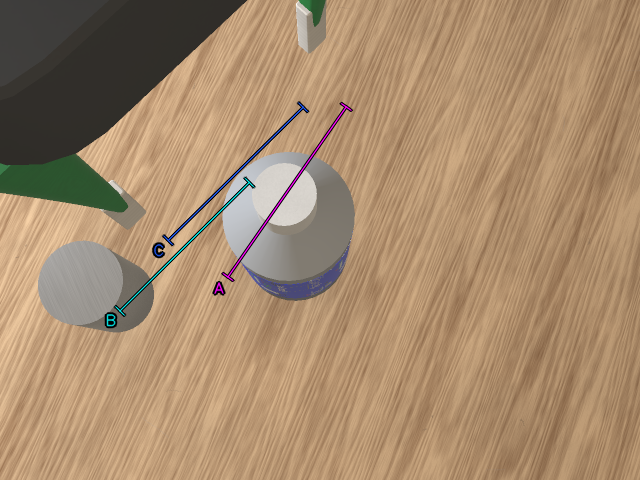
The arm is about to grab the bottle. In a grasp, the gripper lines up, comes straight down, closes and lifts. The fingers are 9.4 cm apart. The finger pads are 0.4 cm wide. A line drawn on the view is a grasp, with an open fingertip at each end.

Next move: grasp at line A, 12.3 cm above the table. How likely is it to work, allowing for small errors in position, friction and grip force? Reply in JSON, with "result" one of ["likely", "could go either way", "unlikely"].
{"result": "likely"}
